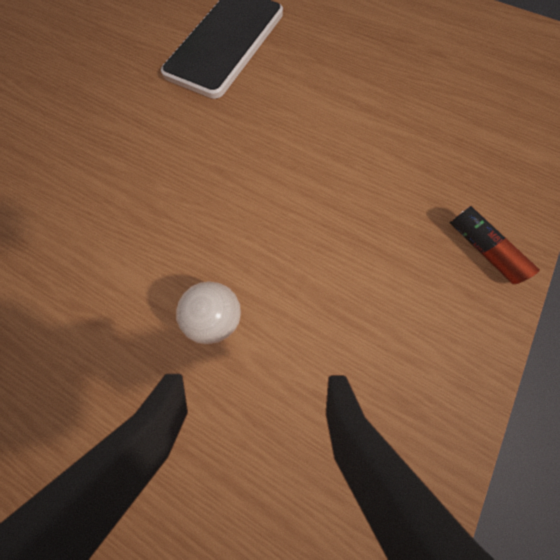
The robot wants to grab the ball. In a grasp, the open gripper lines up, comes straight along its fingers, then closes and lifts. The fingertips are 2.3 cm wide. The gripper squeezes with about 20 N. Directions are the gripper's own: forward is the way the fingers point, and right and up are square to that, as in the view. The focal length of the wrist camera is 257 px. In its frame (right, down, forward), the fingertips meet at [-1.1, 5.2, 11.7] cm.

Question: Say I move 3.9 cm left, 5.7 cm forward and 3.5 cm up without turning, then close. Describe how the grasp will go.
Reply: It slips out of the fingers as they lift.

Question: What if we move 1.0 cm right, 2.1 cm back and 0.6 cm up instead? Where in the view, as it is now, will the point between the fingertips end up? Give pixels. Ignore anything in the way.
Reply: [277, 426]

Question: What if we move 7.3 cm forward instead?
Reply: [266, 319]

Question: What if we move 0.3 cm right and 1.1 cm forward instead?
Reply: [264, 378]

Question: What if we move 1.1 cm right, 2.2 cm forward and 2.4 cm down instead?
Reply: [281, 400]
